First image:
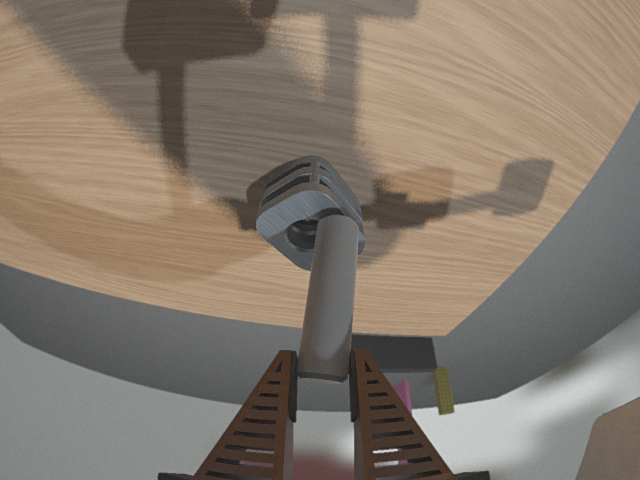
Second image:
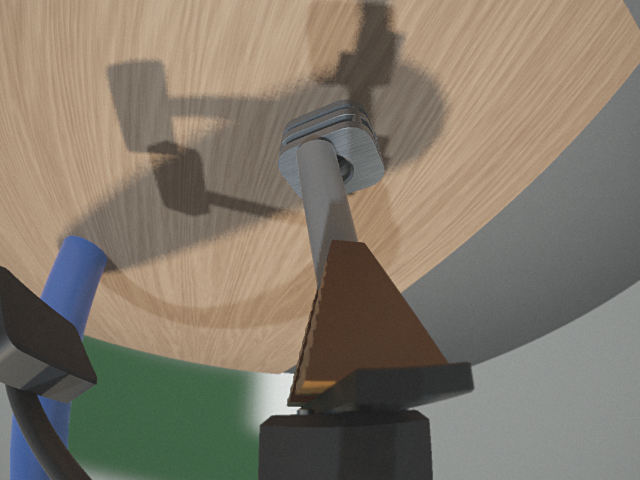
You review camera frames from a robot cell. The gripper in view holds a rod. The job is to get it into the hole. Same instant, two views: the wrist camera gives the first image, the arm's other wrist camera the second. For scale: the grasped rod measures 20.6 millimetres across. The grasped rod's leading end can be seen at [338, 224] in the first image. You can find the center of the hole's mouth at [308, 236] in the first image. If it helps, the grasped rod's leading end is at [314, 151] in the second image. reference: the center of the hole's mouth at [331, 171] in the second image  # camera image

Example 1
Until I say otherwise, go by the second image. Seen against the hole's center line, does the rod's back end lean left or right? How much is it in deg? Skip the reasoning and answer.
right, 9°

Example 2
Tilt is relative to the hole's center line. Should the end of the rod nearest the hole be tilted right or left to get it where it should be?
right

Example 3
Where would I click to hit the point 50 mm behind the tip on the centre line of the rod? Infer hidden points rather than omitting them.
[332, 233]

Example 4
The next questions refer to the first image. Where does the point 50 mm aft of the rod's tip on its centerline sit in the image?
[328, 321]

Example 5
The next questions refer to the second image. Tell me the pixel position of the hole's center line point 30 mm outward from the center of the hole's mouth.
[333, 210]

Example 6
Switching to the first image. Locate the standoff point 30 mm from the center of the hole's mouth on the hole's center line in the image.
[306, 283]

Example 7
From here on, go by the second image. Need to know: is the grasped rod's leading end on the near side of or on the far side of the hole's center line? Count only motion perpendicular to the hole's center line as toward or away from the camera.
near side

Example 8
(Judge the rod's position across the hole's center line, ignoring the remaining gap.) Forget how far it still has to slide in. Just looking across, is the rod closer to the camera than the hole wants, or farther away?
closer

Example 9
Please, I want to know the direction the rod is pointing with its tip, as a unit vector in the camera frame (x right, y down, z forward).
[-0.16, -0.87, 0.46]

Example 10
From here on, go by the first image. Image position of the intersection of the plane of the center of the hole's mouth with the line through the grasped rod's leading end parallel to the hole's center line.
[338, 220]

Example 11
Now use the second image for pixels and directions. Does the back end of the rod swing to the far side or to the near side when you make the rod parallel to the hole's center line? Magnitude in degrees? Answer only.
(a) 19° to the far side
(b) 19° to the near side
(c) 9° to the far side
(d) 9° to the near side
d

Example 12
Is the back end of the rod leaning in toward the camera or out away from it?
away

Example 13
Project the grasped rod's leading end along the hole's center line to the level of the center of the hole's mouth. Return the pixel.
[314, 147]

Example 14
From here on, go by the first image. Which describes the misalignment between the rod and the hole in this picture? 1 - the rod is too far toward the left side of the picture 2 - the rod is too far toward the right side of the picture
2

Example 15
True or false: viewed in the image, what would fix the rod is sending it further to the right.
False

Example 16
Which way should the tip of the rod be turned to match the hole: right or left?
Left
